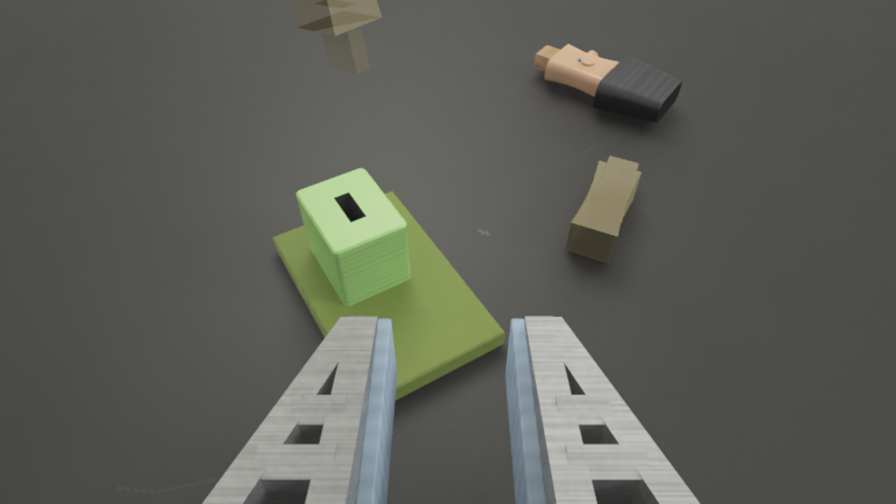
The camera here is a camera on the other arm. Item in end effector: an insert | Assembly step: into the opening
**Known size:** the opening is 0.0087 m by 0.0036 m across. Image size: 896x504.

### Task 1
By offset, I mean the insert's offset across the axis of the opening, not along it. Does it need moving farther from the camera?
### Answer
No.
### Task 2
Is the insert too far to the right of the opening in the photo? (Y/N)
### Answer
Y
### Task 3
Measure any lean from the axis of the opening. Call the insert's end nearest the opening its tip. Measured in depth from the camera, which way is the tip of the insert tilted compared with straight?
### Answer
Toward the camera
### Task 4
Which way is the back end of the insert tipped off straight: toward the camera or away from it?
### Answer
The back end is tipped away from the camera.
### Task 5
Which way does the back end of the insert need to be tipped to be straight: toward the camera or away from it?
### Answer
The back end needs to be tipped toward the camera.
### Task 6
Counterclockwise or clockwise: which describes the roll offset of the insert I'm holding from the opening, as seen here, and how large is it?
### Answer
Counterclockwise, 15°.
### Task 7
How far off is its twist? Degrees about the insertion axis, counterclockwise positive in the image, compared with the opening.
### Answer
+15
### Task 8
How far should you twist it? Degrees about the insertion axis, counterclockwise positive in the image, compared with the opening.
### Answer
-15
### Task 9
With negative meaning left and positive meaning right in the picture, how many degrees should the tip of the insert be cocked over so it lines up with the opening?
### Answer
-5°
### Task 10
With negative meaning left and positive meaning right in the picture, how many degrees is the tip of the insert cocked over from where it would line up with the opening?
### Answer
5°
